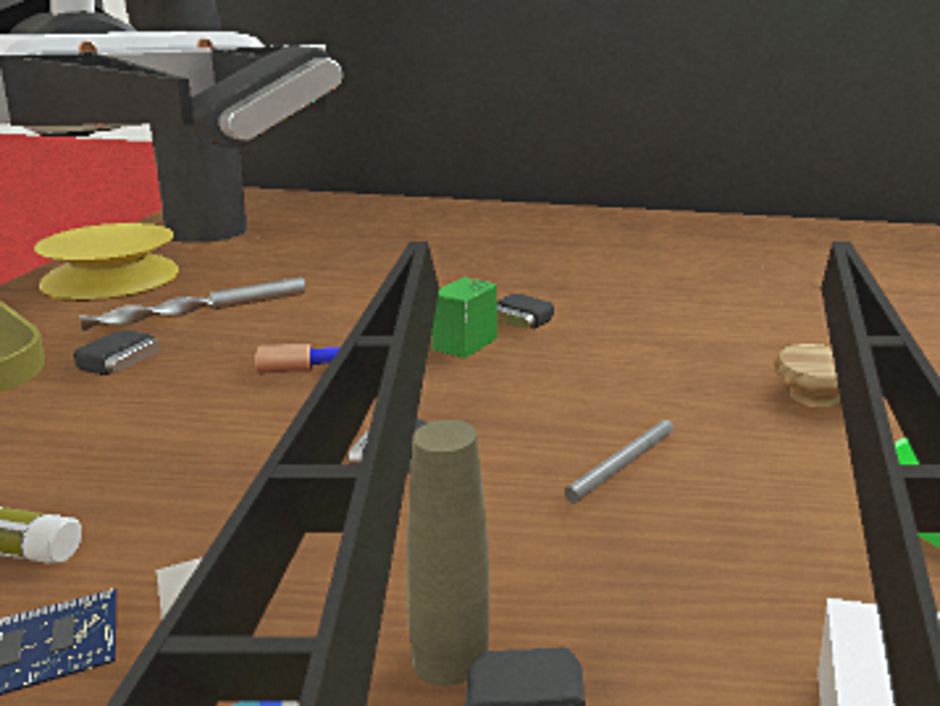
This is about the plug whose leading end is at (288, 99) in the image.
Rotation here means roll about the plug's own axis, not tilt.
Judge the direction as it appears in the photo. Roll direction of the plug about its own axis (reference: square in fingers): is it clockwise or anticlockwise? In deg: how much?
25 deg anticlockwise
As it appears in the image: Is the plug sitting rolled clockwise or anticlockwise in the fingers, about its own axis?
anticlockwise
